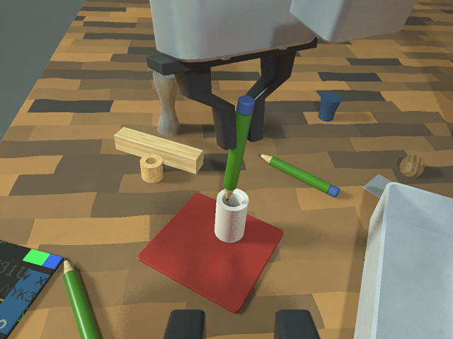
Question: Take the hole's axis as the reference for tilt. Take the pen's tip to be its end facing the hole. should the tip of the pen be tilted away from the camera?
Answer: no
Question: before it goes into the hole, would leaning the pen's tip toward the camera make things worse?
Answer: no
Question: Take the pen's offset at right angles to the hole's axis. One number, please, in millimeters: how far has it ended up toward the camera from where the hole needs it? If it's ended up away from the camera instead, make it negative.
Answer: +2.6 mm
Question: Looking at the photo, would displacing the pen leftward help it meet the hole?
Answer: No
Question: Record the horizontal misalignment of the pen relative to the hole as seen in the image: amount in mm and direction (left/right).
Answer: 3.9 mm left
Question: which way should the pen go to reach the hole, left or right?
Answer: right
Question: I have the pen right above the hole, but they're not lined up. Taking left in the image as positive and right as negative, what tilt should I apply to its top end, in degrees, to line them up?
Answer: 4°
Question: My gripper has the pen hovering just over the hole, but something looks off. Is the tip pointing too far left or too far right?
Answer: Too far left.
